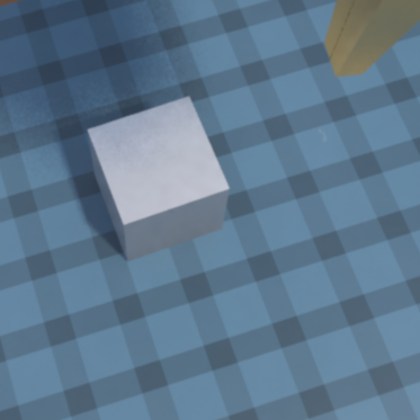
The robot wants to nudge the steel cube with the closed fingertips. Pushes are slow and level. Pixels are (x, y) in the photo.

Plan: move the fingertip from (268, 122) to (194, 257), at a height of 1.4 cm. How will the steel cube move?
It slides, and turns clockwise by about 35° (seen from above).
